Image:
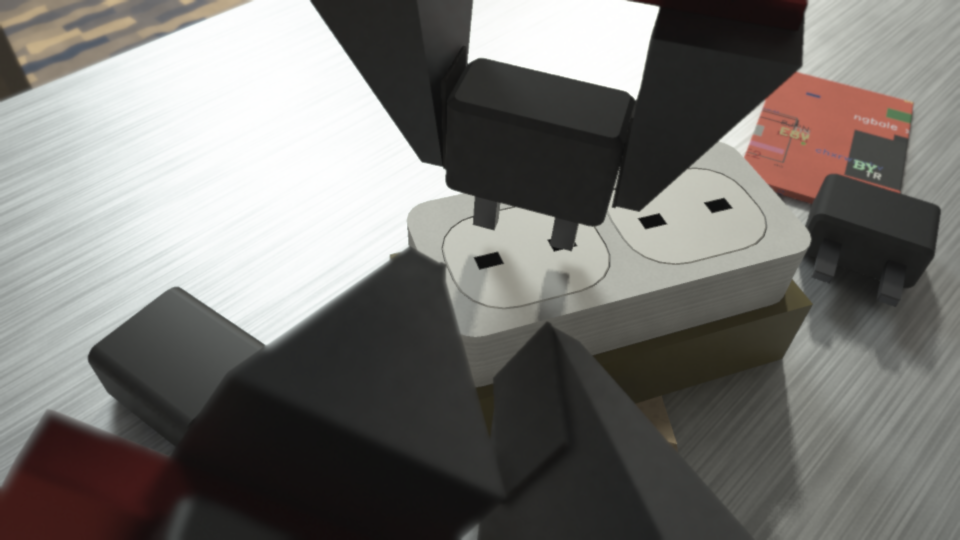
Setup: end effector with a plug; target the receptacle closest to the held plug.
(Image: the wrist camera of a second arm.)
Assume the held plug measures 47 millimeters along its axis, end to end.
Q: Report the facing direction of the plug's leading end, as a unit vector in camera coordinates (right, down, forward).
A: [-0.05, 0.64, 0.77]

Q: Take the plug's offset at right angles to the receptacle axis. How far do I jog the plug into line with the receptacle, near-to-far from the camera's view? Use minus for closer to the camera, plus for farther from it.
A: -2.2 mm

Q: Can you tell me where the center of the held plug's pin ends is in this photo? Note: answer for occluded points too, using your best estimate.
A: (523,234)

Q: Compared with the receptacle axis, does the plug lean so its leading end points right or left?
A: left

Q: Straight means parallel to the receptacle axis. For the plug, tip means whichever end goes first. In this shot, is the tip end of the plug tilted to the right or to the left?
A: It's tilted to the left.

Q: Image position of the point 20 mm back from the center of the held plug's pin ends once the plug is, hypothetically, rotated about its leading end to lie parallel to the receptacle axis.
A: (528,179)

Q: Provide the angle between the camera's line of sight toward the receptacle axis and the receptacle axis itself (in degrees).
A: 43.5

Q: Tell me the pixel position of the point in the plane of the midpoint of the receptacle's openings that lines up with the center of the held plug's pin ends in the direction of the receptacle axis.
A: (522,245)

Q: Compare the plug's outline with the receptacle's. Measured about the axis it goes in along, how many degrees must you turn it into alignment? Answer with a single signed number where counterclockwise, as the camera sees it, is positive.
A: +36.7 degrees

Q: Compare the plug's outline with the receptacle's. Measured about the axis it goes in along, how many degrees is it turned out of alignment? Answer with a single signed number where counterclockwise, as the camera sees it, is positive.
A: -36.7 degrees

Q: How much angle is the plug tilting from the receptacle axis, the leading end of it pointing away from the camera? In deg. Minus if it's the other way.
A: 1.9

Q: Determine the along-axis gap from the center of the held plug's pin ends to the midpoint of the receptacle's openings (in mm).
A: 4.5

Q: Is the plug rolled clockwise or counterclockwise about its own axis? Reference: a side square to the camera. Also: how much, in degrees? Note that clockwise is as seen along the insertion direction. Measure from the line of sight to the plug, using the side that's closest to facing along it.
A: 9.4 deg clockwise

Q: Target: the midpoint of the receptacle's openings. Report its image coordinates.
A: (526,251)
